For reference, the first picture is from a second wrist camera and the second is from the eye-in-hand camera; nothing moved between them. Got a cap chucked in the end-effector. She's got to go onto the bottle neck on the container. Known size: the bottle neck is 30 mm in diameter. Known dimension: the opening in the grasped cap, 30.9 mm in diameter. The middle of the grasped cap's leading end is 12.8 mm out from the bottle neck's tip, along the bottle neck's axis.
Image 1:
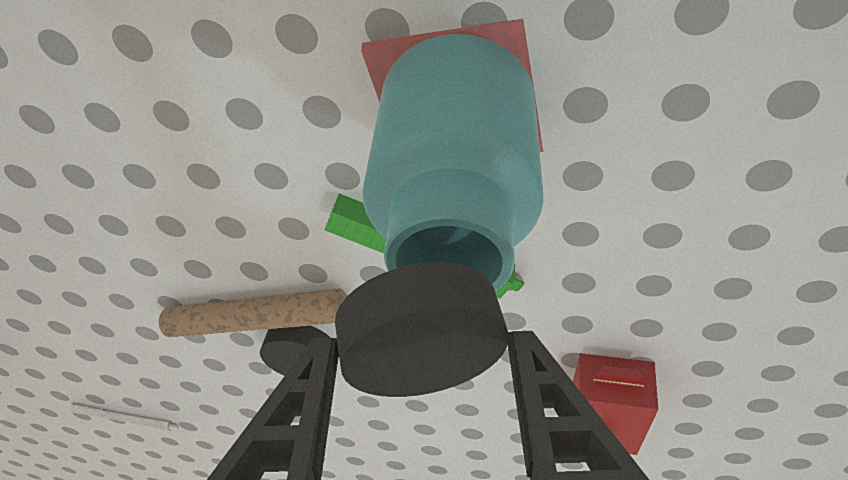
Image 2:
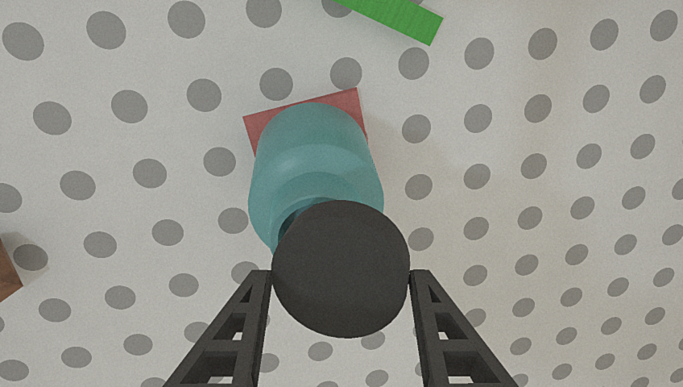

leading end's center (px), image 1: [416, 311]
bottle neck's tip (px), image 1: [448, 263]
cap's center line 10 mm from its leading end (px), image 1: [425, 351]
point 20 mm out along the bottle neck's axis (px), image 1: [444, 336]
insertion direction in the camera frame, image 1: [0.07, -0.72, 0.69]
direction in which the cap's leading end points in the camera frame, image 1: [-0.19, -0.76, 0.62]
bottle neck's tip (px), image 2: [319, 240]
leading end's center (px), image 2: [345, 259]
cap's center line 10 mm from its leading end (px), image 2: [338, 278]
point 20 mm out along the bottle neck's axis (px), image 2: [322, 281]
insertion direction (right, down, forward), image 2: [-0.08, -0.46, 0.89]
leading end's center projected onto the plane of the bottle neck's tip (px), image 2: [341, 234]
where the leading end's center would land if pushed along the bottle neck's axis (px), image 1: [420, 267]
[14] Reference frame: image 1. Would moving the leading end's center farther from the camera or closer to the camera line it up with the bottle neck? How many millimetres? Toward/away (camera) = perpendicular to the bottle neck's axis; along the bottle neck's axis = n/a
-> closer, 2.1 mm
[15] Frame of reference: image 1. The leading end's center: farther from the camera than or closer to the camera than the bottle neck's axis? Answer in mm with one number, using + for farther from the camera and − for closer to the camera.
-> 2.1
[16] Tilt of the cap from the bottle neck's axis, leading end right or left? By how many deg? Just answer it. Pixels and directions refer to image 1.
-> left, 15 deg
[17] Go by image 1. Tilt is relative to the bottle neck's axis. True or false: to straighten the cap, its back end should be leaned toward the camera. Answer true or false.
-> true
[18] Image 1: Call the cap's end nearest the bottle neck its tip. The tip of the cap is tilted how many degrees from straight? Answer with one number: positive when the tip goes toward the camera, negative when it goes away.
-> +4°
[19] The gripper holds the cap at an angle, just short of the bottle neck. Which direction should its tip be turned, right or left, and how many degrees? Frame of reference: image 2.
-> Left, 14 degrees
